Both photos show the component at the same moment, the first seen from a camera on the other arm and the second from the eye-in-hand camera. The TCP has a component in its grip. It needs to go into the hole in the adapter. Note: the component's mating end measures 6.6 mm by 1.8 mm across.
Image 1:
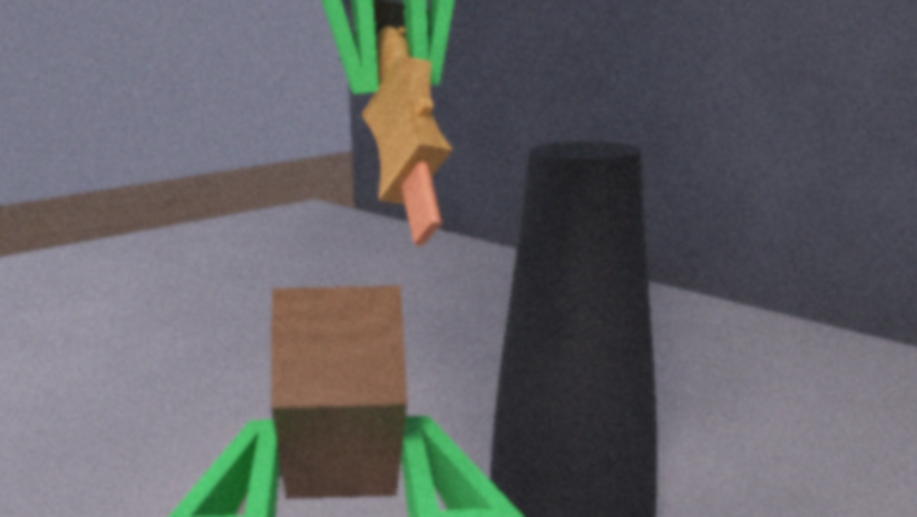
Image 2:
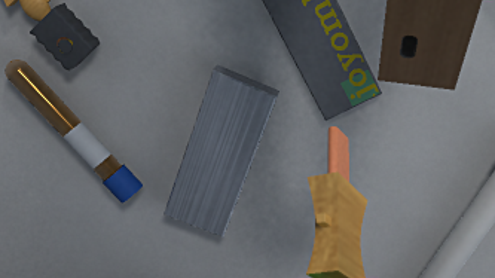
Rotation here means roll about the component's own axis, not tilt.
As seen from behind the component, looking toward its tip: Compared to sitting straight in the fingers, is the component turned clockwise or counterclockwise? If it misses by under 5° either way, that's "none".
counterclockwise
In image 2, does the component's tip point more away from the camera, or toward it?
away
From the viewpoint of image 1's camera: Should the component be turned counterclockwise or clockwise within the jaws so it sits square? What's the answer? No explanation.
counterclockwise
